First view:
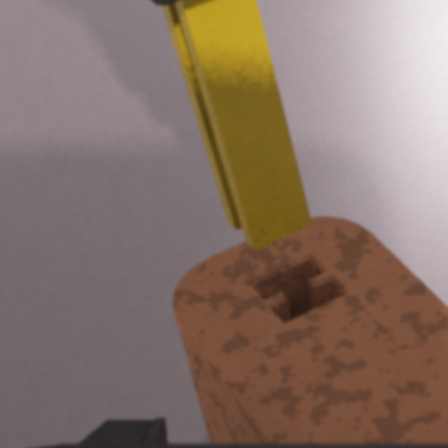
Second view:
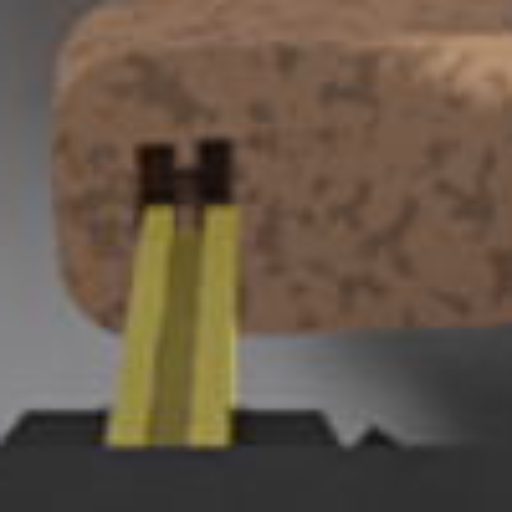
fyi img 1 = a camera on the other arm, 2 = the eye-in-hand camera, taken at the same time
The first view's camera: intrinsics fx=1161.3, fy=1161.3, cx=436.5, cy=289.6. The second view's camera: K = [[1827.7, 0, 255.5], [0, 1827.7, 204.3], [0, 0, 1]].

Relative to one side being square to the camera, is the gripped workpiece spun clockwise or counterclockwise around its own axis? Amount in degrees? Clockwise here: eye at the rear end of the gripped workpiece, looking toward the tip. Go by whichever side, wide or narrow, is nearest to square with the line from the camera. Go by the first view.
17.5° counterclockwise
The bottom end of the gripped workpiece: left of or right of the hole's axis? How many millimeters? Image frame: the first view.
2 mm left
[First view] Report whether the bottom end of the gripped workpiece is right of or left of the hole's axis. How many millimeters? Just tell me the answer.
2 mm left
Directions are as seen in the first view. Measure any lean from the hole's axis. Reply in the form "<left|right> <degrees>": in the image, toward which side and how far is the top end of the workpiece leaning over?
left 4.1
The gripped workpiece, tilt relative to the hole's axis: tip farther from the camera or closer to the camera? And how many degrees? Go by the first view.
3.6° closer
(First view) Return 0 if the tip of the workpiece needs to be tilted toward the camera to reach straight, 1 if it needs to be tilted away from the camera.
1
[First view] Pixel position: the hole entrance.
[297, 287]
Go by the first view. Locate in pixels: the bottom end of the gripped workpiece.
[270, 225]
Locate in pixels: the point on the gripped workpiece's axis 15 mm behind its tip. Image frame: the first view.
[238, 110]
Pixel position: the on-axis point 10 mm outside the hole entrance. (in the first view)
[285, 222]
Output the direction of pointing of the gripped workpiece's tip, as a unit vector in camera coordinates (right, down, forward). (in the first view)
[0.13, 0.76, 0.63]
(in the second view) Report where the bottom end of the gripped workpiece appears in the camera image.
[191, 247]
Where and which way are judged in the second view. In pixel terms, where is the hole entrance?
[187, 189]
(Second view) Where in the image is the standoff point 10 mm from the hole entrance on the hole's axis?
[193, 224]
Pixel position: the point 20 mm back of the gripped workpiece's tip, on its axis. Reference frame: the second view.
[181, 348]
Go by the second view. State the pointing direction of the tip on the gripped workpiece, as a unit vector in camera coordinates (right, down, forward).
[0.00, -0.34, 0.94]
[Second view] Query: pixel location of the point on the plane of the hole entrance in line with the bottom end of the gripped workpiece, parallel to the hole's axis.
[185, 209]
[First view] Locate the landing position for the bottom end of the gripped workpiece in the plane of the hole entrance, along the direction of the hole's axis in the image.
[282, 292]
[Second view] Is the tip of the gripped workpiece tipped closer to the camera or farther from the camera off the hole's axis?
Closer
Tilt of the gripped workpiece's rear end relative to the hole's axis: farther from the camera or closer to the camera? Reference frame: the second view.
Farther
